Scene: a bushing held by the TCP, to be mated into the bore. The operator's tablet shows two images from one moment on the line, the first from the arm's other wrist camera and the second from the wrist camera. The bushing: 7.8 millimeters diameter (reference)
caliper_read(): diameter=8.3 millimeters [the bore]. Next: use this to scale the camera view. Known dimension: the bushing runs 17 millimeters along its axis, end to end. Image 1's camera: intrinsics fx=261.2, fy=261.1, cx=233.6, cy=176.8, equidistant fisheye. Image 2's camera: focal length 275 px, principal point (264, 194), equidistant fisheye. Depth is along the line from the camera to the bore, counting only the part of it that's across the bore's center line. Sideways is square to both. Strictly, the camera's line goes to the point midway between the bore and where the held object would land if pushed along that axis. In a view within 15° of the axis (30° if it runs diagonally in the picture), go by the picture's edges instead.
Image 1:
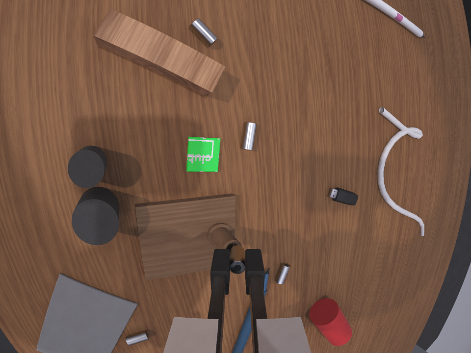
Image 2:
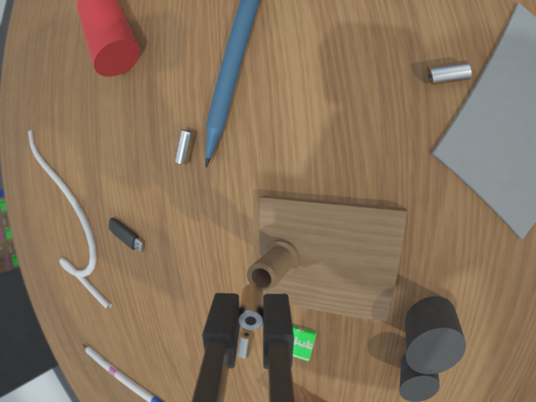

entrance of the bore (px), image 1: (232, 249)
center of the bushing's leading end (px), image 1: (237, 251)
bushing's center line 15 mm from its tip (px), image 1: (237, 265)
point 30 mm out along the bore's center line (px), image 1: (256, 276)
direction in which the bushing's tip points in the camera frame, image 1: [0.01, -0.22, 0.98]
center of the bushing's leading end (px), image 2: (252, 292)
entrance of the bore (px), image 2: (261, 278)
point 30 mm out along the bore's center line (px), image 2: (218, 319)
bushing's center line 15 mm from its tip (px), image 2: (250, 317)
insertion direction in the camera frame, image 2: [0.41, -0.16, 0.90]
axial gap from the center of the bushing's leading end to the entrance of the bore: 7.4 mm
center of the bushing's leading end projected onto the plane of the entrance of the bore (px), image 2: (261, 284)
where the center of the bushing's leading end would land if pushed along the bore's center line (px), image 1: (232, 245)
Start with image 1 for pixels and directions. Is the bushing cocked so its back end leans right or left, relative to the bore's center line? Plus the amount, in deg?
left, 19.0°
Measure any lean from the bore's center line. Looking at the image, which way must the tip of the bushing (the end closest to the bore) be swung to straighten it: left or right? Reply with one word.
left
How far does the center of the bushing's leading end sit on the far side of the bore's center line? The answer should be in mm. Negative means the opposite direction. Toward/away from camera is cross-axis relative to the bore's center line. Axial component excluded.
-2.2
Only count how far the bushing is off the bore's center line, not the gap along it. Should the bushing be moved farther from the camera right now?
Yes
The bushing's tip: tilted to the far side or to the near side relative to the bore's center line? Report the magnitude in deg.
far side, 15.1°
